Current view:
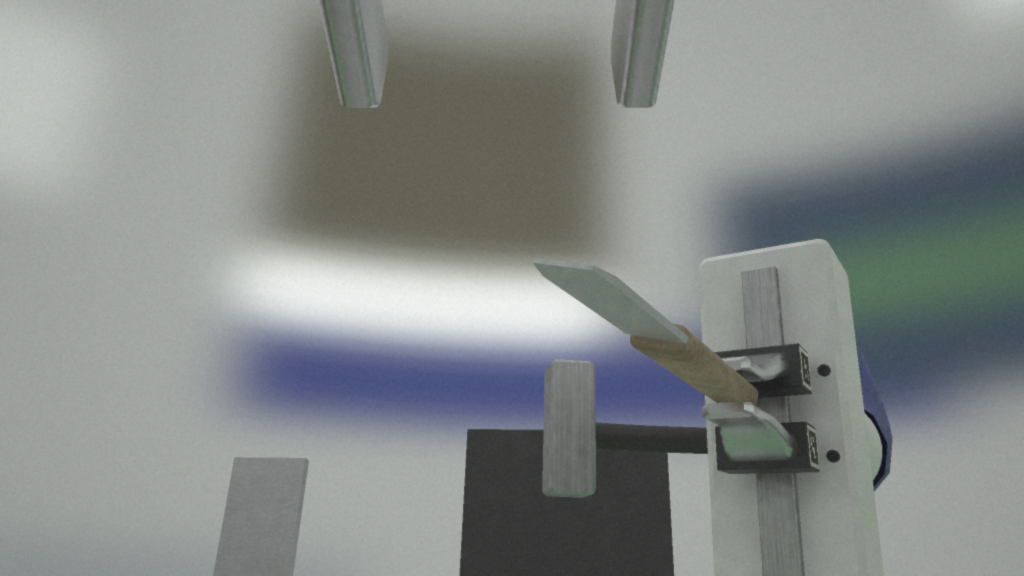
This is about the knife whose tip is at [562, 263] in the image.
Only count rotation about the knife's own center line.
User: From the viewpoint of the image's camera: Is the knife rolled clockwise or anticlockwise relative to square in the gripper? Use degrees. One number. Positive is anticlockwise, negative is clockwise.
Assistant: -15

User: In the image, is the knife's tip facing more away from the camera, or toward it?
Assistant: toward
